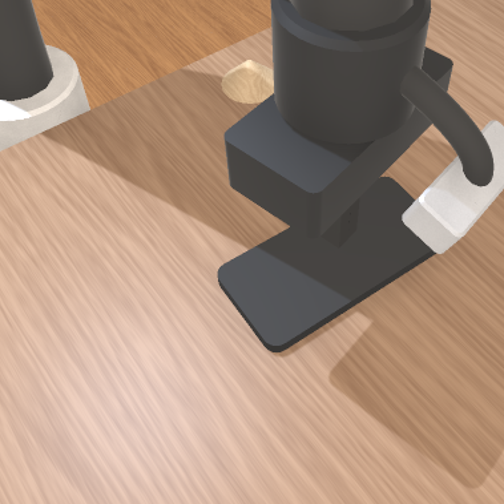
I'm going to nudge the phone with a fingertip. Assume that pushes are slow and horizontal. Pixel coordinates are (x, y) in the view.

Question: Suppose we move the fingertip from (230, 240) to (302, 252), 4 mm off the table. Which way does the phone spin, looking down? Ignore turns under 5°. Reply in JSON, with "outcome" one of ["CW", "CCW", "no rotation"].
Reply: {"outcome": "CCW"}
